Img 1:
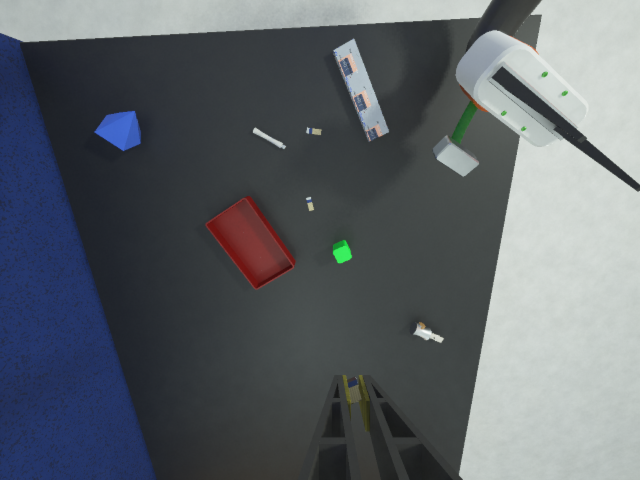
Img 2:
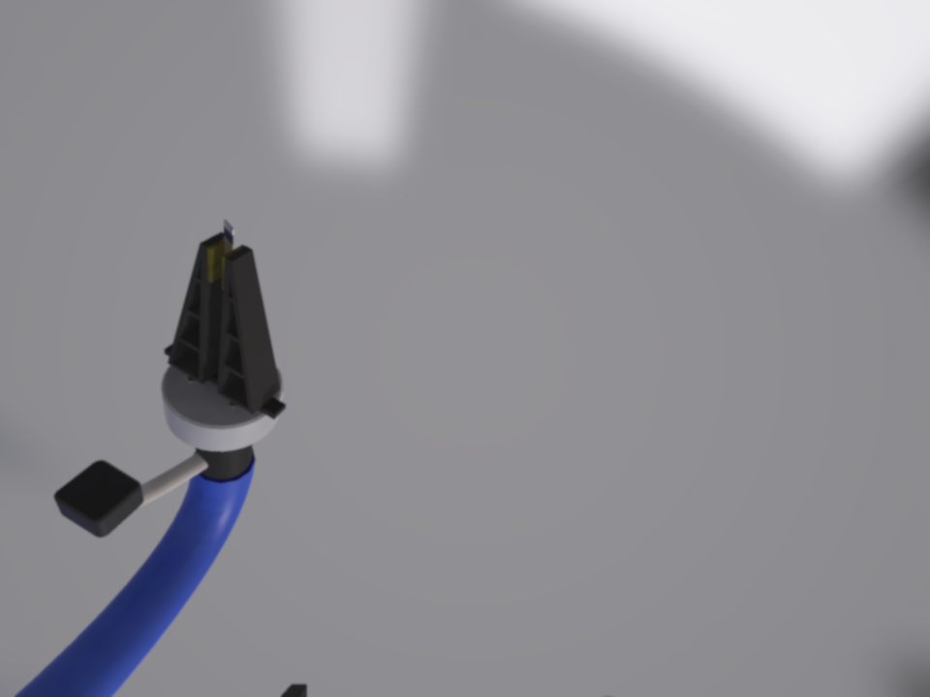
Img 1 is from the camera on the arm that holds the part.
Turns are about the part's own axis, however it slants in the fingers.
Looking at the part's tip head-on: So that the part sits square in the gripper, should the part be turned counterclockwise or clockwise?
Counterclockwise
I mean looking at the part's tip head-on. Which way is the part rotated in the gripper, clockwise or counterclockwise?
Clockwise
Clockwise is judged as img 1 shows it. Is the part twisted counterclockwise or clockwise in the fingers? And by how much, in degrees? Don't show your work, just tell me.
21 degrees counterclockwise
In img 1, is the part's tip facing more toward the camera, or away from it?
Away
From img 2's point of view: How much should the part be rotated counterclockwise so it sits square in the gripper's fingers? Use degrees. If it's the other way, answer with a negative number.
21
